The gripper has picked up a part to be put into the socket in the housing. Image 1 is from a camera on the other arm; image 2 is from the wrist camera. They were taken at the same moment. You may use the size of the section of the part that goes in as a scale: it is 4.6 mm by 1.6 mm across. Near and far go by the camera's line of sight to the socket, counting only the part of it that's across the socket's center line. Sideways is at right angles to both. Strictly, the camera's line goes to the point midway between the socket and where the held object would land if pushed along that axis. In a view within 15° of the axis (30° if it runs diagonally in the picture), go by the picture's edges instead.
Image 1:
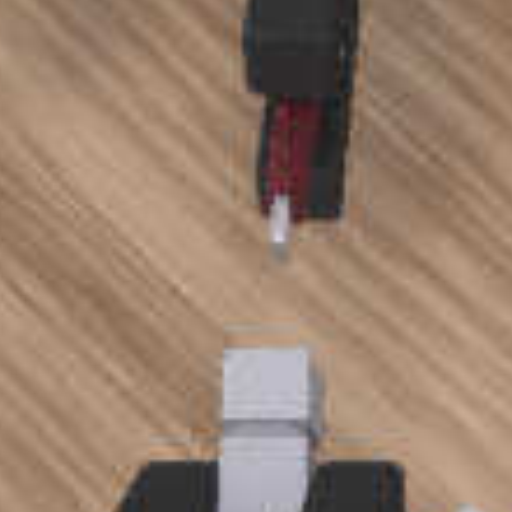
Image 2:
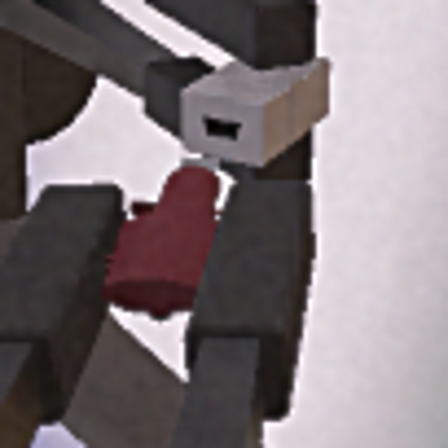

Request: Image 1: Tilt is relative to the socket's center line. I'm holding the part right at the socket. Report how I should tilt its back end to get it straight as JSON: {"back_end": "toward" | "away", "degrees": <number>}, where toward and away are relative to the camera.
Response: {"back_end": "toward", "degrees": 19}
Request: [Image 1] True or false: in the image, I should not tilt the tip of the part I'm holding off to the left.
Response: True
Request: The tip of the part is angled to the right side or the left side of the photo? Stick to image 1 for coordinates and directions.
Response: It is angled to the left side.
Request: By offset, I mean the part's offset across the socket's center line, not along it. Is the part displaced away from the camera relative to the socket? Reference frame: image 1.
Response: Yes
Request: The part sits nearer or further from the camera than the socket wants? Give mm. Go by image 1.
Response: Further, 5 mm.
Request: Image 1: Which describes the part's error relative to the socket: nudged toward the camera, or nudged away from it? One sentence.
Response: It's nudged away from the camera.
